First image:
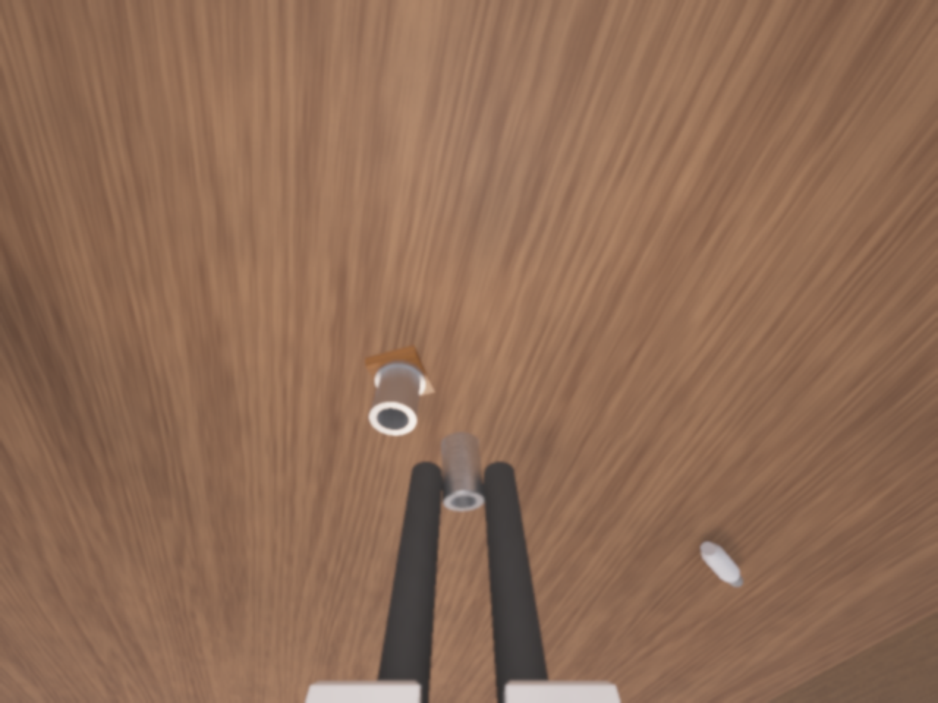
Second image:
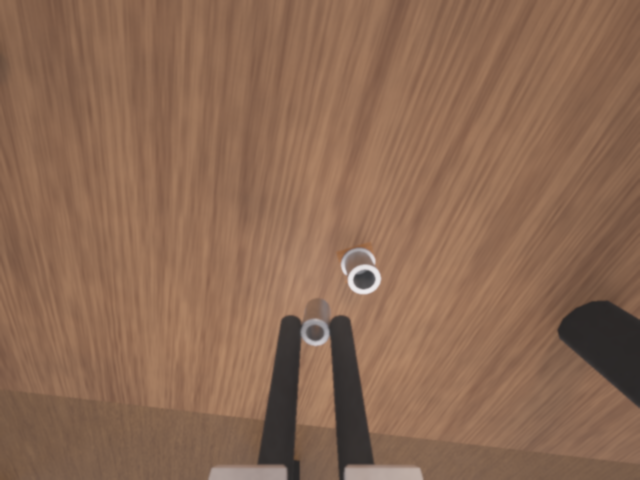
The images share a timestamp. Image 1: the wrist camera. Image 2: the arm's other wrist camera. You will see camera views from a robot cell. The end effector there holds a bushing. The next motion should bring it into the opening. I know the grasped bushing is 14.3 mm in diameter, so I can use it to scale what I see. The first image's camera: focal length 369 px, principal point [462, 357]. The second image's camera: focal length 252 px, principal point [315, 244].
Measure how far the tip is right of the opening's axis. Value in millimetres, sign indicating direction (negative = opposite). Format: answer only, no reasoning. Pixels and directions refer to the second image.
-30.6
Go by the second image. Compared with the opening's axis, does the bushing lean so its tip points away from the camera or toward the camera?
Away
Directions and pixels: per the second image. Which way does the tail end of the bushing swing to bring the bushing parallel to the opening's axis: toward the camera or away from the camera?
Away
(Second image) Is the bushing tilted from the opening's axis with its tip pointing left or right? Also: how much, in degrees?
2 deg right
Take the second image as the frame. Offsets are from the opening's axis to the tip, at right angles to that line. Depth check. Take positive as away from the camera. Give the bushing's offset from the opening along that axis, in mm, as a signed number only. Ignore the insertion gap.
+2.5
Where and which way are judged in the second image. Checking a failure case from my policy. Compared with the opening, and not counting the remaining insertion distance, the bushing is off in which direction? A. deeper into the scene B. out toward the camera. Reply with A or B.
A
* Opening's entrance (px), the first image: [392, 419]
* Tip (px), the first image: [460, 443]
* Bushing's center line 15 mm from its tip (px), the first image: [462, 479]
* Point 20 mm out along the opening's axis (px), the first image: [385, 456]
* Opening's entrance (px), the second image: [364, 279]
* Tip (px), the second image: [317, 309]
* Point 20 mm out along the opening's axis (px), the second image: [370, 296]
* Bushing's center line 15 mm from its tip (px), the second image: [316, 323]
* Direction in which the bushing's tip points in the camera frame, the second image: [0.06, -0.23, 0.97]
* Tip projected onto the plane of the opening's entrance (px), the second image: [317, 291]
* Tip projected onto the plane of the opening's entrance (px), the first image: [460, 405]
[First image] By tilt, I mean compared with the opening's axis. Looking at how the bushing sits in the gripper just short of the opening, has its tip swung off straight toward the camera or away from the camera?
Its tip has swung 6° toward the camera.
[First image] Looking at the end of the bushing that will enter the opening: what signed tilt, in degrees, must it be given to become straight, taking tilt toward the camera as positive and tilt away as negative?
-6°
